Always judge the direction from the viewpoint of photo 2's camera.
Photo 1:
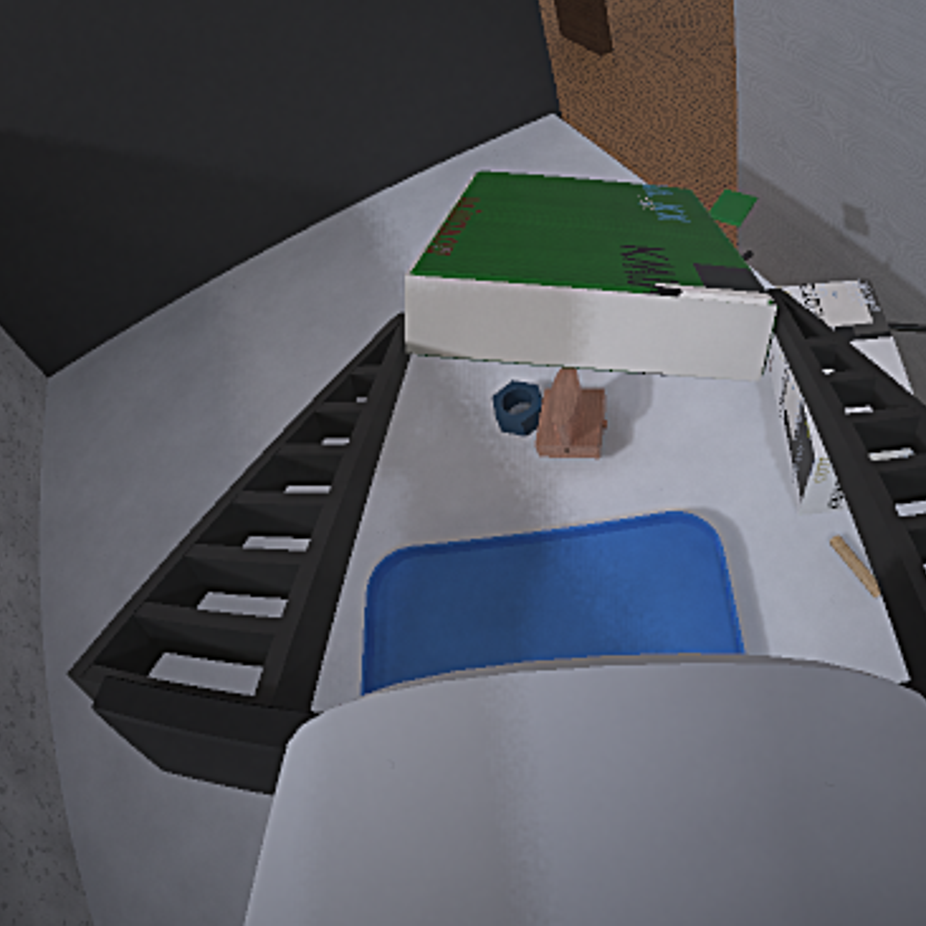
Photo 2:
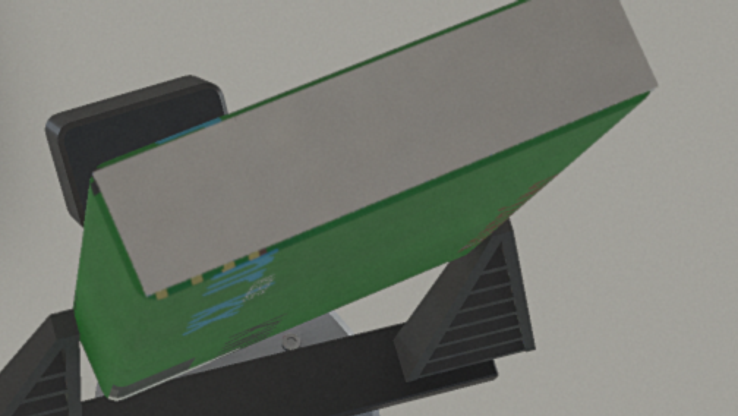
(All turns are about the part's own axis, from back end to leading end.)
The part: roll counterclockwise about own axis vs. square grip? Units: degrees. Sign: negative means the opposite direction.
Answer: +9

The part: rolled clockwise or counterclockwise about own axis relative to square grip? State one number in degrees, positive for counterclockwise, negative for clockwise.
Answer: +9
